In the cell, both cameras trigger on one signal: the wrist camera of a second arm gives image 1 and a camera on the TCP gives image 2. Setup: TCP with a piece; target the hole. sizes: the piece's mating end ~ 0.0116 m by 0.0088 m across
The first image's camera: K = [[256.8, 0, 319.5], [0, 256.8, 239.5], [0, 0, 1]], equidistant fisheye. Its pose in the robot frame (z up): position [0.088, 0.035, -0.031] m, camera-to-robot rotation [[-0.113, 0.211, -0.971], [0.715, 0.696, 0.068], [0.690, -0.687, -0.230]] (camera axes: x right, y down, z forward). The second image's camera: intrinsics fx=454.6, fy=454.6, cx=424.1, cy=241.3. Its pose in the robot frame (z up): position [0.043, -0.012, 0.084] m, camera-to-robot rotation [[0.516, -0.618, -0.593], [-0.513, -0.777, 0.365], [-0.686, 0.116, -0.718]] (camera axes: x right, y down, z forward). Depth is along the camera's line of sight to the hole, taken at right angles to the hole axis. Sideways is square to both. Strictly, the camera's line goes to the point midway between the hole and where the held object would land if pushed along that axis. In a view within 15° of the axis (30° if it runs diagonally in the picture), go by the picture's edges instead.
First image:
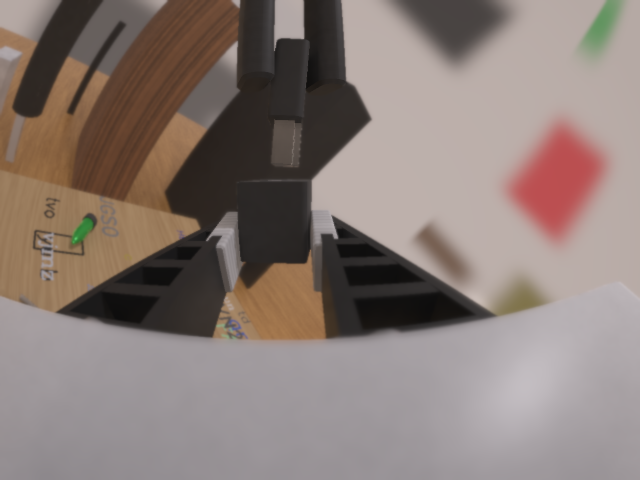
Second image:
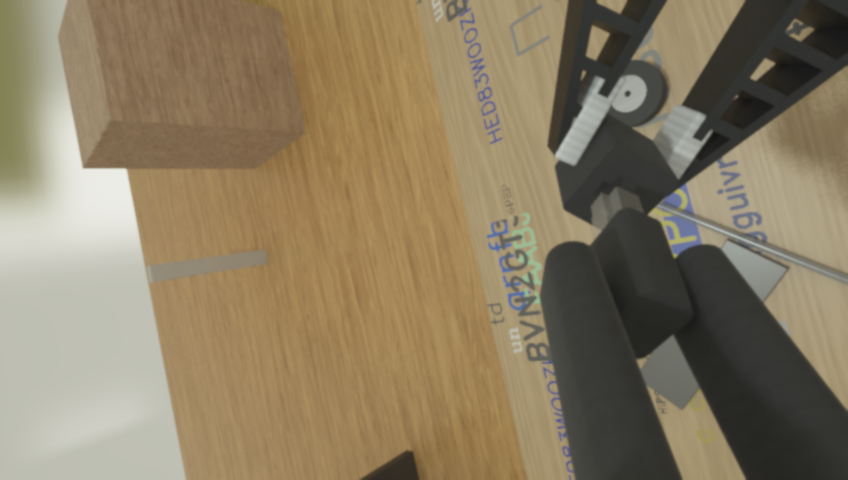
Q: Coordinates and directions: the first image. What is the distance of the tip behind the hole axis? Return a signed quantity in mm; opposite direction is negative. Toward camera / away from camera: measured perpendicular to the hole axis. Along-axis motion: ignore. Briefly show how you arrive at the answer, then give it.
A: The first image: tip at (282, 165), hole at (280, 180)
The second image: tip at (614, 207), hole at (613, 196)
Let g be the gap along the axis, d the offset away from the first image's camera, and s the offset to the right in the first image
s ≈ 0.7 mm
In the first image it looks 5.0 mm out along the axis: 1.0 g + 0.03 d = 5.0
In the second image it looks -0.9 mm across the axis (right is positive): -0.73 d - 0.68 s = -0.9
Solving: g = 5.0 mm, d = 0.6 mm
Answer: 0.6

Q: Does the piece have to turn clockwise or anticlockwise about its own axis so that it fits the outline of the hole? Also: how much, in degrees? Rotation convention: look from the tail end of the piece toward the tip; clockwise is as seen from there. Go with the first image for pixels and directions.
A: Clockwise, 6°

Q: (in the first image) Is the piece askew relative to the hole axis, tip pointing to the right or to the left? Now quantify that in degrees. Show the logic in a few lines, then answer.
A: Tip at (282, 165)
30 mm back along its center line: (289, 84)
If it were straight, that would be at (284, 82)
The difference has a component of 5.1 px to the right
At about 2.86 px/mm, that's 5.1 / 2.86 = 1.8 mm
Its tail end leans asin(1.8 / 30) = 3° that way, so its tip points to the left
Answer: Left, 3°

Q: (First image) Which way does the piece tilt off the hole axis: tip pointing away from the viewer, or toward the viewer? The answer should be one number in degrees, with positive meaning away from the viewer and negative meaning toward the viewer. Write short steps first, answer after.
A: Tip at (282, 165)
30 mm back along its center line: (289, 84)
If it were straight, that would be at (284, 82)
The difference has a component of 1.1 px away from the viewer
At about 0.92 px/mm, that's 1.1 / 0.92 = 1.2 mm
Its tail end leans asin(1.2 / 30) = 2° that way, so its tip points toward the viewer
Answer: -2
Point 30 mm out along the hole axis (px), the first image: (281, 95)
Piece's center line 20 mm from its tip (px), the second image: (624, 251)
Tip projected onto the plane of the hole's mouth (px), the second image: (610, 197)
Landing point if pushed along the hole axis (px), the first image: (282, 180)
